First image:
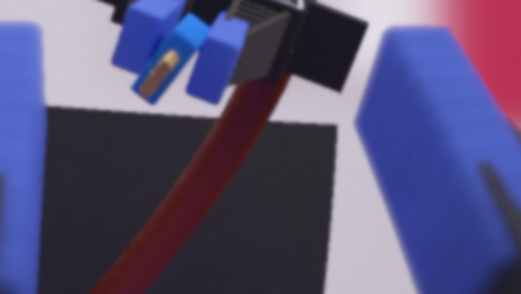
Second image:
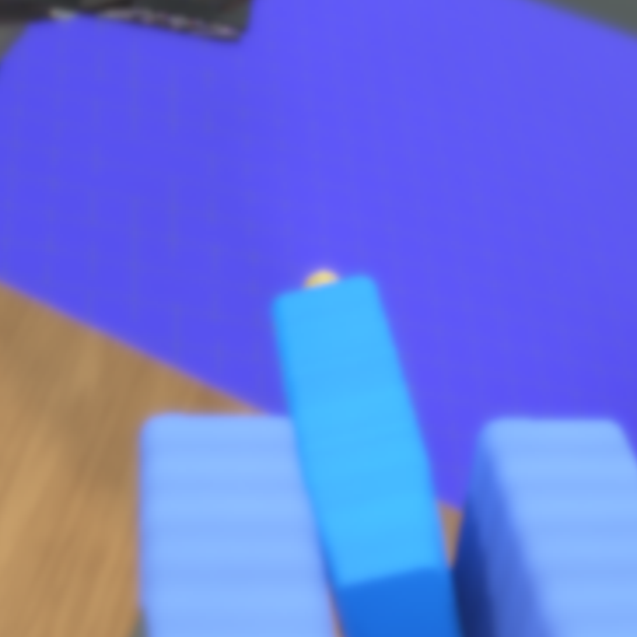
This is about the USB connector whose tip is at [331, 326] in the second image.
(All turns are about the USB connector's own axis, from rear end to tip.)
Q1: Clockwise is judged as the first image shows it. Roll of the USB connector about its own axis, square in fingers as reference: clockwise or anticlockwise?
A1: Clockwise
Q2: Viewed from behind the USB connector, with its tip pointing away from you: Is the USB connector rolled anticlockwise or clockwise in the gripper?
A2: Anticlockwise
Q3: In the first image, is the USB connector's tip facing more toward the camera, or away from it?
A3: Toward
